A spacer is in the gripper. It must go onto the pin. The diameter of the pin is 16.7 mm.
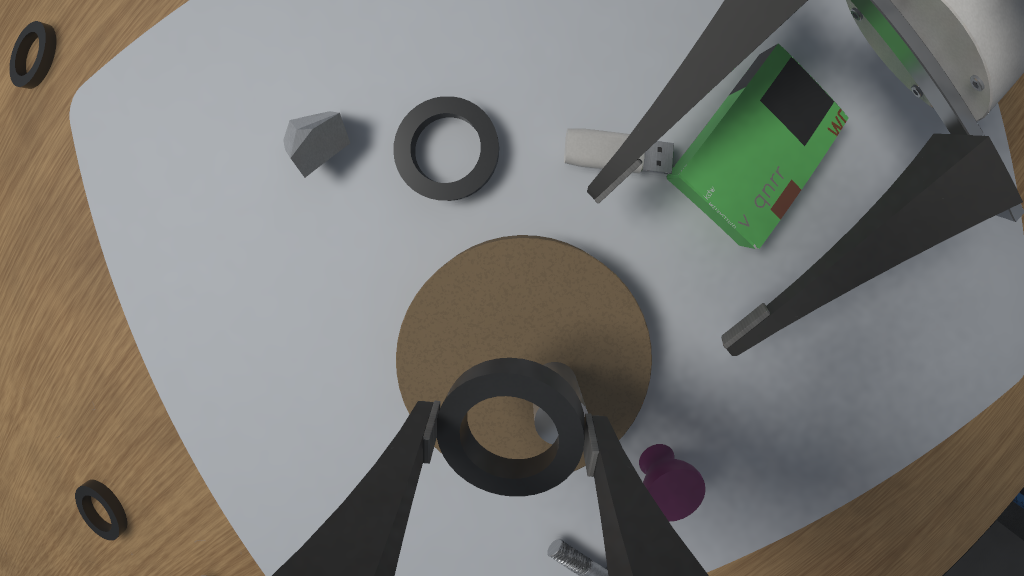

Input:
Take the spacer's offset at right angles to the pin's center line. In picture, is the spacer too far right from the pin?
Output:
No
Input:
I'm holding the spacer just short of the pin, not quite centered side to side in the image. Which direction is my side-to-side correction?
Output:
Rightward.
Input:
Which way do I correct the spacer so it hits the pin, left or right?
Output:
right
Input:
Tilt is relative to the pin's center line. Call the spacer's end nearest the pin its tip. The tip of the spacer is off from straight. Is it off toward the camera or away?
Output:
toward
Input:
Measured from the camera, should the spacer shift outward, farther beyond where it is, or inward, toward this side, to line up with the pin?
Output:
Outward
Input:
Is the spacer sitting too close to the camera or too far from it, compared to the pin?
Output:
Too close
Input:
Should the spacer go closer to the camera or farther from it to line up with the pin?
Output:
Farther
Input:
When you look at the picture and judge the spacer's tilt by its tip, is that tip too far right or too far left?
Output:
The tip is too far right.
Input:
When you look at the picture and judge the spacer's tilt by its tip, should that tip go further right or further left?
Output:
The tip should go further left.
